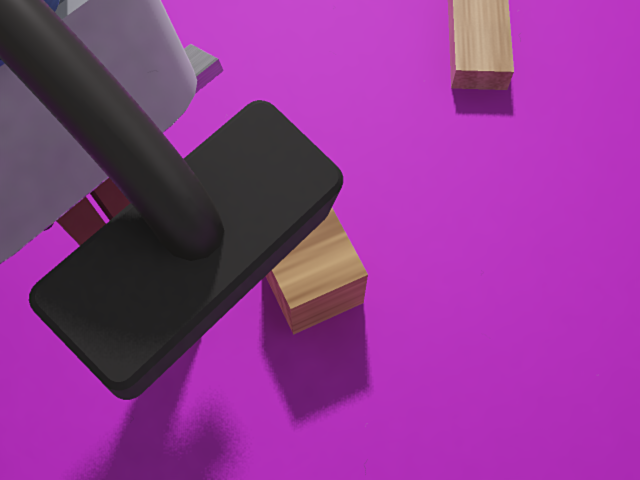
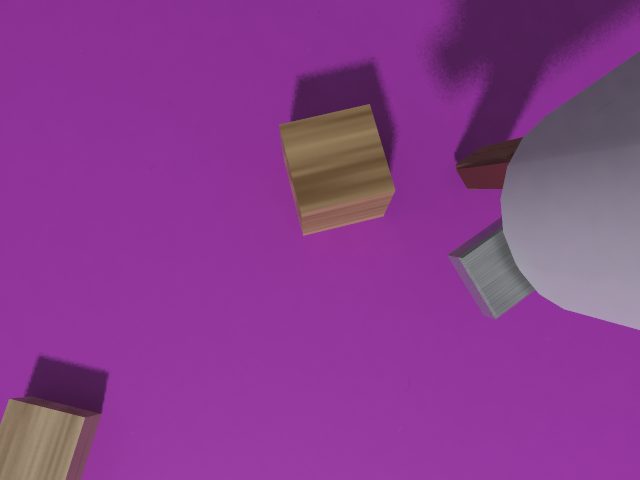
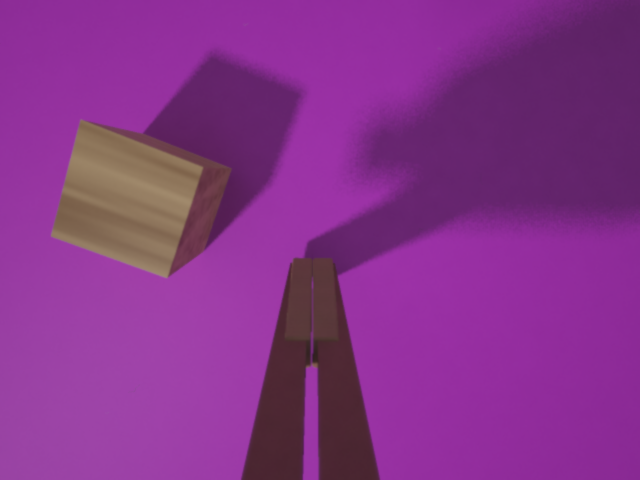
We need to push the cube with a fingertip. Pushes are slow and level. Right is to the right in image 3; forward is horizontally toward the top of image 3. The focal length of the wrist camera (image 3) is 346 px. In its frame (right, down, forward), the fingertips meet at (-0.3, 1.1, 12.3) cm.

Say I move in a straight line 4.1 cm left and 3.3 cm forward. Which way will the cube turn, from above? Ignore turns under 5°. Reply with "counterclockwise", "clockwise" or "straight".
counterclockwise

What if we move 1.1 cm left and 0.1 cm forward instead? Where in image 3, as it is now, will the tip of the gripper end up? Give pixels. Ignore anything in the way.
(280, 267)
